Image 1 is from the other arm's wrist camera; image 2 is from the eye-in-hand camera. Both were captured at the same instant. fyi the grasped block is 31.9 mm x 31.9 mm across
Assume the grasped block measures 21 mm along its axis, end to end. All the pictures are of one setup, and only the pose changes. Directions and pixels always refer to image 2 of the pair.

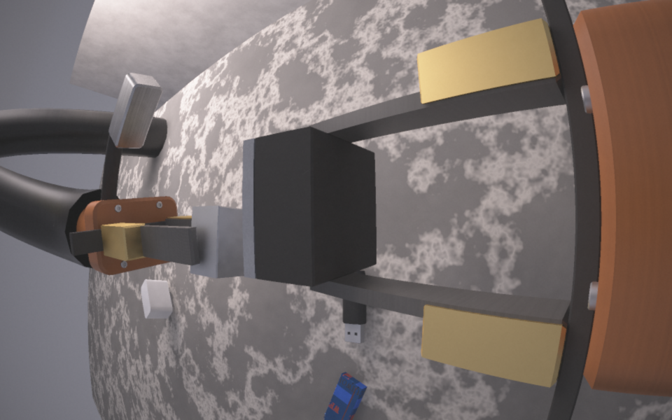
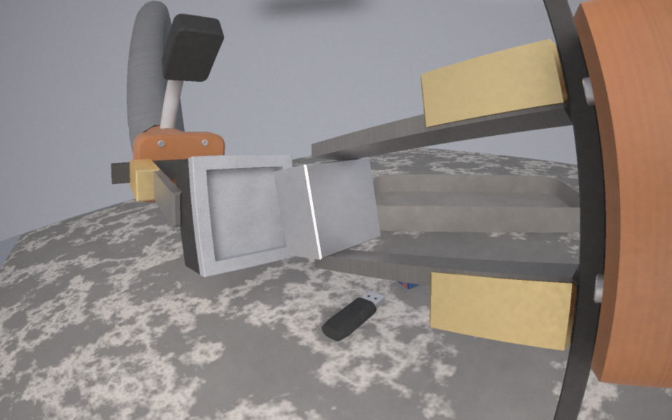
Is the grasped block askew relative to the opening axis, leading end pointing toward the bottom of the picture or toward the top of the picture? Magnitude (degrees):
Down, 2 degrees
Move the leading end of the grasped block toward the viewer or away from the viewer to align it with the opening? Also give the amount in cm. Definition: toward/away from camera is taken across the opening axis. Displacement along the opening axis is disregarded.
Toward, 1.50 cm
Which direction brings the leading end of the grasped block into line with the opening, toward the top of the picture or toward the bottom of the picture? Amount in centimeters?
Down, 0.24 cm
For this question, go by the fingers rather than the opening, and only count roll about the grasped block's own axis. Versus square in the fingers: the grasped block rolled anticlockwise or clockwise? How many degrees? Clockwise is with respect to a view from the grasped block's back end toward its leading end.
Anticlockwise, 10 degrees
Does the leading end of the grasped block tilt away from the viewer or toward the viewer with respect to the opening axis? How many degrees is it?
0 degrees
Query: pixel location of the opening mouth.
(250, 211)
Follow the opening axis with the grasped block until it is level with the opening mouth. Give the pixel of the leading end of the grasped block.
(278, 206)
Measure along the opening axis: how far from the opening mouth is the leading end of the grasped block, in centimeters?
2.55 cm

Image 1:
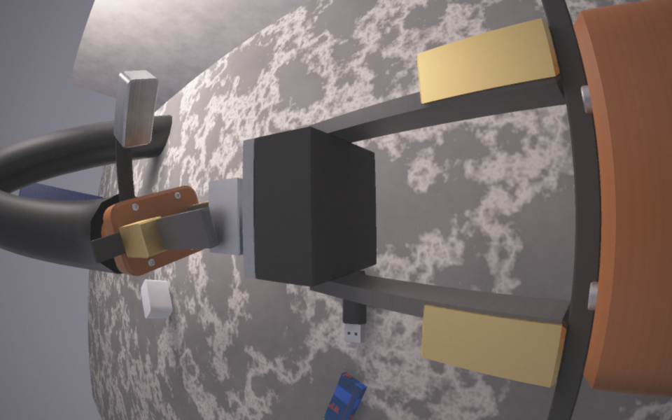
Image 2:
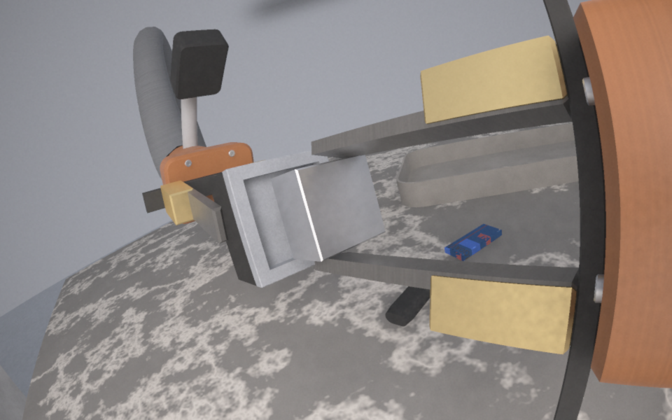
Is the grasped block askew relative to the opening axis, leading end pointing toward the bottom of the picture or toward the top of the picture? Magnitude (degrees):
0 degrees
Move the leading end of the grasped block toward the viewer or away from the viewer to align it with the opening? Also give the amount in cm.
Toward, 0.28 cm
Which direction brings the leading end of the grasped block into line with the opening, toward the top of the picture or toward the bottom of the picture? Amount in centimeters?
Down, 0.05 cm
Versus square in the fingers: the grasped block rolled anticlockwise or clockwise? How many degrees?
Anticlockwise, 15 degrees
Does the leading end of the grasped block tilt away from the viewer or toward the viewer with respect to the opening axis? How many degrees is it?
0 degrees
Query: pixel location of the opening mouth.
(295, 212)
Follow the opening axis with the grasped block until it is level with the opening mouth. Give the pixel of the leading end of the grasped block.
(300, 210)
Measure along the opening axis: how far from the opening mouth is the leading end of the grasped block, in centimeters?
1.16 cm

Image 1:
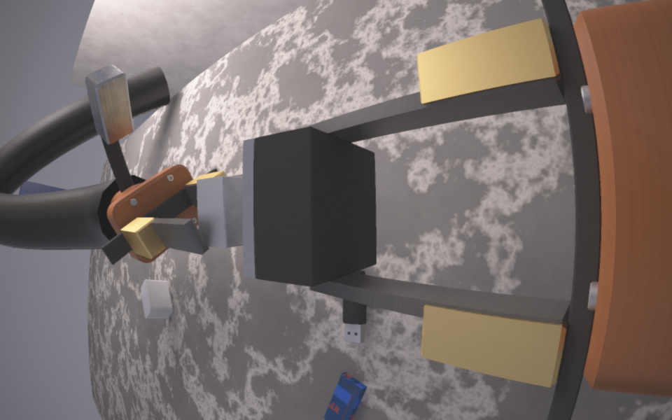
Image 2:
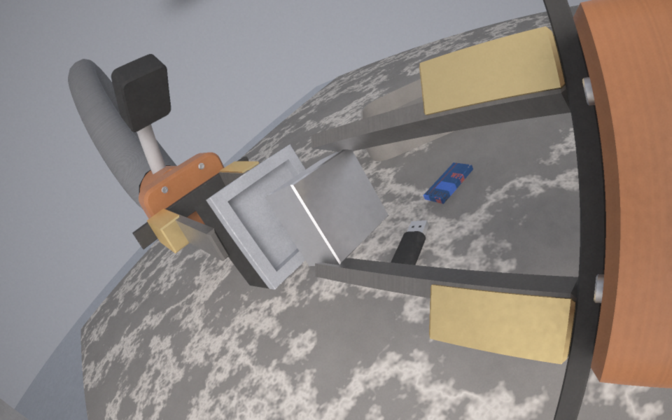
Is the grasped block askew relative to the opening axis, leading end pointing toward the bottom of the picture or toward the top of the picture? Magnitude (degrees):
Down, 1 degree
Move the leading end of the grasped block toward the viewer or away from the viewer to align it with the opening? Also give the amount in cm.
Toward, 0.11 cm
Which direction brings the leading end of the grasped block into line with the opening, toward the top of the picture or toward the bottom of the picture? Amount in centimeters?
Up, 0.25 cm
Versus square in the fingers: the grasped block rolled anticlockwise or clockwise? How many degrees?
Anticlockwise, 30 degrees
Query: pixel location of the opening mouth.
(282, 213)
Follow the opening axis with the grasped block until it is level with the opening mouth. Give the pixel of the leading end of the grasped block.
(285, 218)
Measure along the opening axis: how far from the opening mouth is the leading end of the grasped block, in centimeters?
2.41 cm

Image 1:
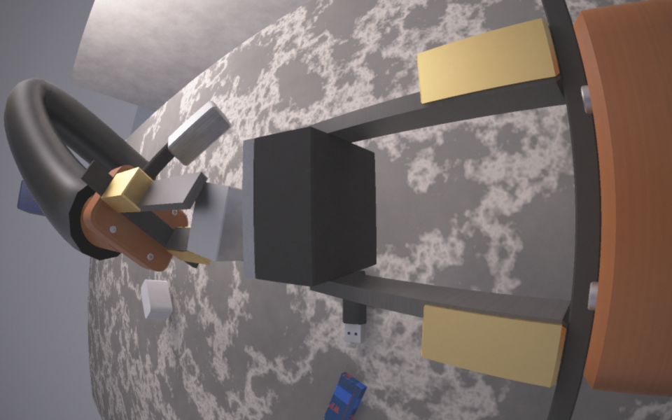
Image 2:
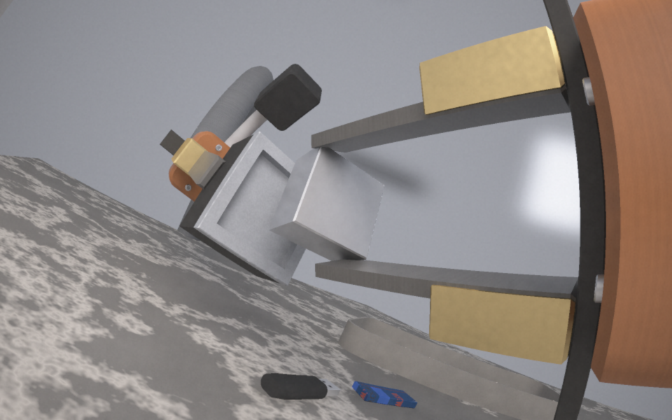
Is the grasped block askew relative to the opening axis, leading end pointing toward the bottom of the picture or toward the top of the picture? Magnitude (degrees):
Down, 10 degrees
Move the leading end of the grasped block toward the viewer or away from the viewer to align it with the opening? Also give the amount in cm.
Toward, 0.82 cm
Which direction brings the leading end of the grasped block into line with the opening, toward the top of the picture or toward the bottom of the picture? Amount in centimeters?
Up, 0.14 cm
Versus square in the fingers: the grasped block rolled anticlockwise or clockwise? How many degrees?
Clockwise, 29 degrees
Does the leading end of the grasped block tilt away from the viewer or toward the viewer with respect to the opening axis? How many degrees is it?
Away, 6 degrees
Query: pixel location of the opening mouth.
(273, 210)
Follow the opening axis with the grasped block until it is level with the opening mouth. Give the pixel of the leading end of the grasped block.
(288, 212)
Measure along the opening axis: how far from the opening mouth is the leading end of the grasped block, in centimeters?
1.94 cm

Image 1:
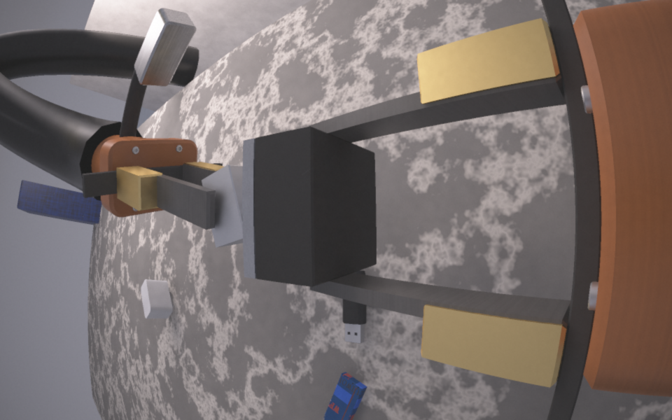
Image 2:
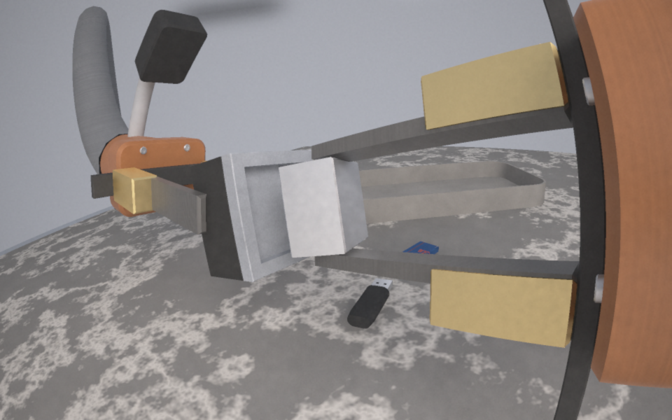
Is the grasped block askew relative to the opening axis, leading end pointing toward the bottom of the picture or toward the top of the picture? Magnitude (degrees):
Down, 2 degrees
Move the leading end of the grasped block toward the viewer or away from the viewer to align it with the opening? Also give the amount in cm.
Away, 0.47 cm
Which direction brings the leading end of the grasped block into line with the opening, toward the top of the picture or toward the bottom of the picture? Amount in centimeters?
Up, 0.12 cm
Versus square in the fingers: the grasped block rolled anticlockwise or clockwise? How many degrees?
Anticlockwise, 5 degrees
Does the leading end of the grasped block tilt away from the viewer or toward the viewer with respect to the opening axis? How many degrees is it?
Toward, 15 degrees
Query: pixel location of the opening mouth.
(285, 208)
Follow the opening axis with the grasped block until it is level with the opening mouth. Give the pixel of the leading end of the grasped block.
(277, 211)
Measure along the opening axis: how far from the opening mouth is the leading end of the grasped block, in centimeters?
1.40 cm
